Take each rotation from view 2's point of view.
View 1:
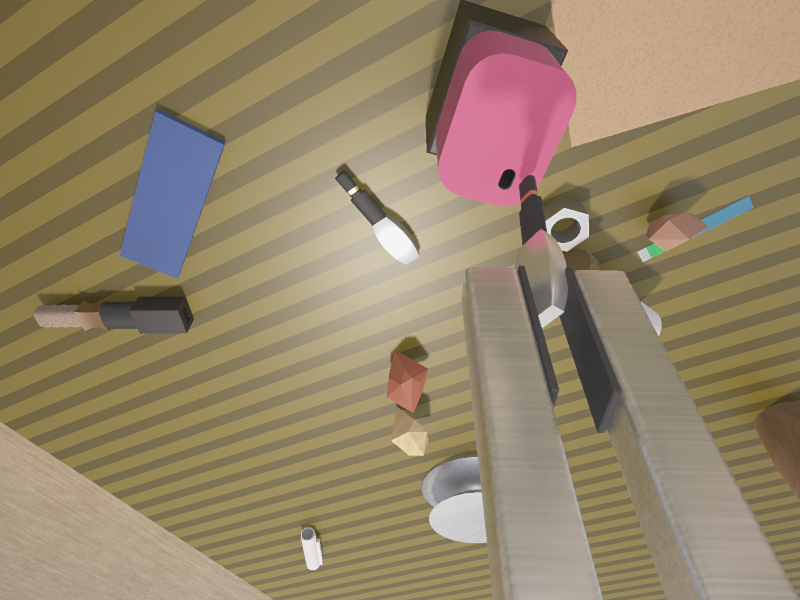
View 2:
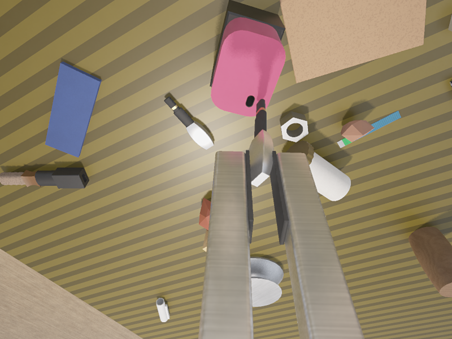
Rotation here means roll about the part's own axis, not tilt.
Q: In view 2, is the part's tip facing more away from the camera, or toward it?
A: away
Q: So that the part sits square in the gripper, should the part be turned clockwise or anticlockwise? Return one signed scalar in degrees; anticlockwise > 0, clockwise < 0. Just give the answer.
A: 31
